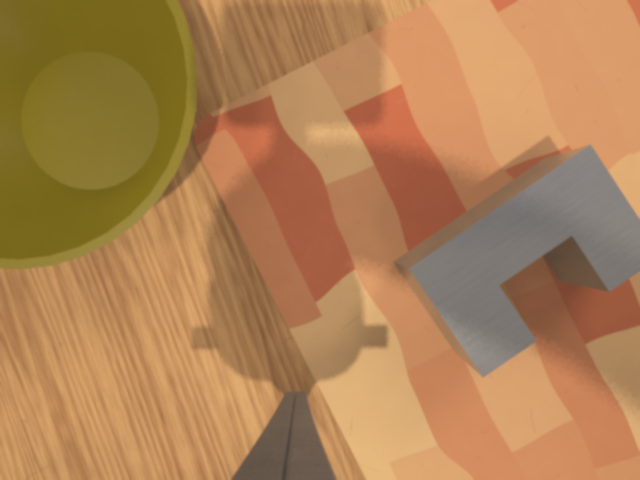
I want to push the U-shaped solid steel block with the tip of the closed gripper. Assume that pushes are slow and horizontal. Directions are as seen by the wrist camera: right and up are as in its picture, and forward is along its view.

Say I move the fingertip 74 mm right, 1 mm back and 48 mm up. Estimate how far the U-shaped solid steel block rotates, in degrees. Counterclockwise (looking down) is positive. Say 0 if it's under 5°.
0
